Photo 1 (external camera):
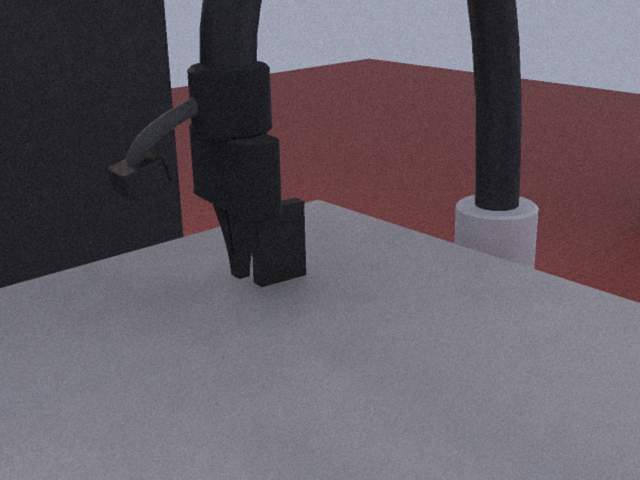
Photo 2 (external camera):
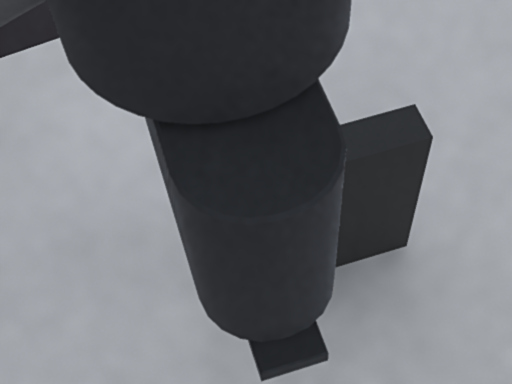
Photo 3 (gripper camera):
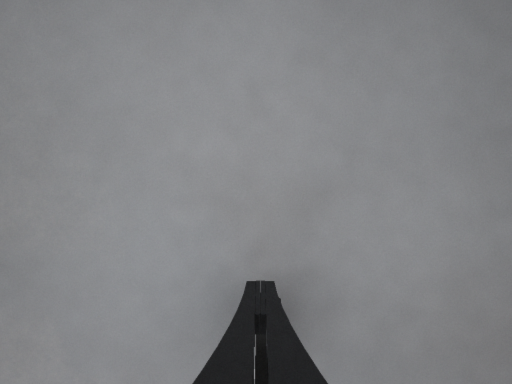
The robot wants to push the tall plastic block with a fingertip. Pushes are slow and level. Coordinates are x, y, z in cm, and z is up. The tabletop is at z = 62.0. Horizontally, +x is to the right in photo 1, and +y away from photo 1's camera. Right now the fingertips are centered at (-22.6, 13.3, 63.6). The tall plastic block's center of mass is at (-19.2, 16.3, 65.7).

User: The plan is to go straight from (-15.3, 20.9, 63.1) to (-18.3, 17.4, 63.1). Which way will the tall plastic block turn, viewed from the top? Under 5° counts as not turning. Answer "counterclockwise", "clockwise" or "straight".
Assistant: straight
